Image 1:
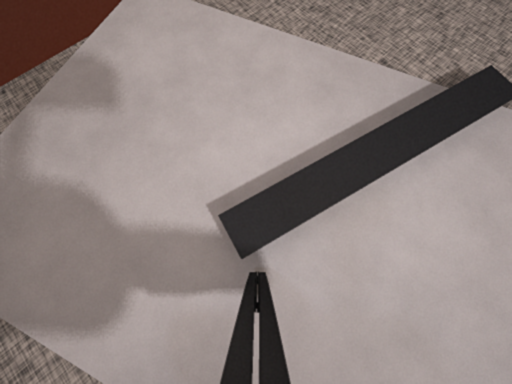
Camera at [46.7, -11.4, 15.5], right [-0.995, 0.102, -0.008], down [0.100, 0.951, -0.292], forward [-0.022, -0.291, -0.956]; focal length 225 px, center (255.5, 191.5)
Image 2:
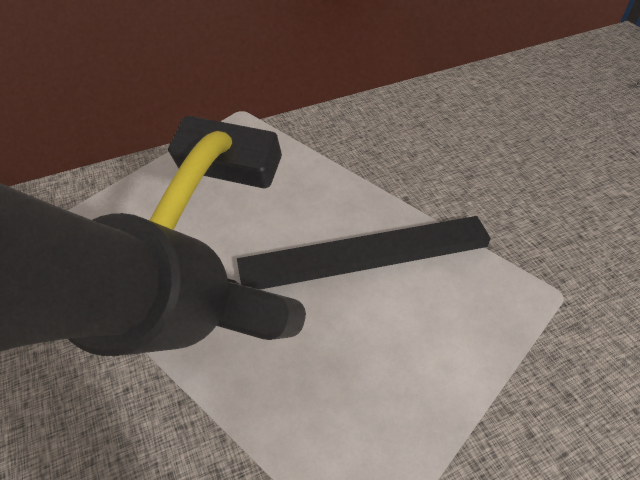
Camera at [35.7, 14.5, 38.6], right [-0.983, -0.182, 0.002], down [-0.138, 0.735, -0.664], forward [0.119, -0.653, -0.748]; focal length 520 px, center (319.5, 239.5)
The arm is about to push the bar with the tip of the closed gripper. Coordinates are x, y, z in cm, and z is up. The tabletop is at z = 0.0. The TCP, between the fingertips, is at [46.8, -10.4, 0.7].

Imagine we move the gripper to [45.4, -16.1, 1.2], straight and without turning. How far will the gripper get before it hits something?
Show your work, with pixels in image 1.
Path of the gripper's tip: [257, 278] to [269, 186]
Height above the table: 0.7 cm to 1.2 cm
After 1.2 cm, a finger hits the bar at [252, 252].
Answer: About 1.2 cm
